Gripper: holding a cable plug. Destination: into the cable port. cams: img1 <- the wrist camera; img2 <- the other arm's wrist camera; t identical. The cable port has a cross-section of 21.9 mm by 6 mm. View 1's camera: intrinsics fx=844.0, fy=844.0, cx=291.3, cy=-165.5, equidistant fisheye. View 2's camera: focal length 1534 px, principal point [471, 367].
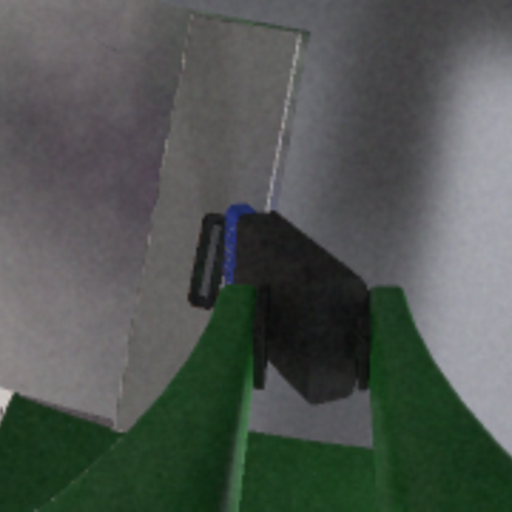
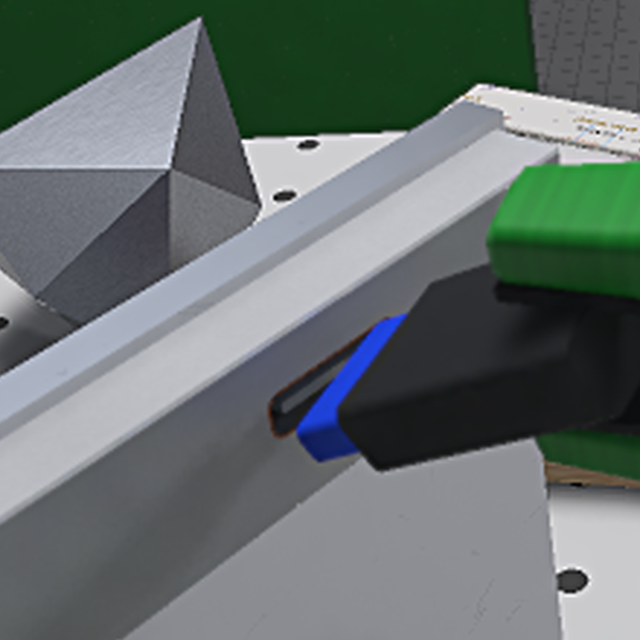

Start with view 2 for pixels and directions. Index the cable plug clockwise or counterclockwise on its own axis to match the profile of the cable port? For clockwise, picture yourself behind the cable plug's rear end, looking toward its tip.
clockwise
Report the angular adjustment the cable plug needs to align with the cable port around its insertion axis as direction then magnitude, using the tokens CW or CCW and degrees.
CW 10
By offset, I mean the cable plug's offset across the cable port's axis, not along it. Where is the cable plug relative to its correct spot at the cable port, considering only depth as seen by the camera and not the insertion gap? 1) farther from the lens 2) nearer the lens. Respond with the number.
2
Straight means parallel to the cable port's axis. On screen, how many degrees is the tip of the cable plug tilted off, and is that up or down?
26°, down
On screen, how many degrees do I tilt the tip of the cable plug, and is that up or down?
26°, up
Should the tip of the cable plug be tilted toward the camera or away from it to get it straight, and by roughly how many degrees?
Toward the camera, 16°
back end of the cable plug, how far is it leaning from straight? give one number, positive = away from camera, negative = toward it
-16°
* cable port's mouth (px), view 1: [209, 261]
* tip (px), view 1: [235, 248]
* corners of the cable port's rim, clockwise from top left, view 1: [205, 212], [232, 217], [214, 309], [187, 304]
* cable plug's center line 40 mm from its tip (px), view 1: [326, 335]
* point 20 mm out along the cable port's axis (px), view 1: [200, 278]
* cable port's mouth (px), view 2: [335, 376]
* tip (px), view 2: [351, 390]
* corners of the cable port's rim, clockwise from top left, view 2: [267, 402], [392, 315], [399, 353], [276, 441]
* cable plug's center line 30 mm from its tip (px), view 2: [538, 336]
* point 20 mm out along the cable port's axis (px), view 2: [454, 430]
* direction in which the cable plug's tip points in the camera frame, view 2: [-0.70, 0.20, 0.69]
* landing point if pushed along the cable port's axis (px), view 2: [294, 364]
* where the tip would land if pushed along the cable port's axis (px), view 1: [238, 242]
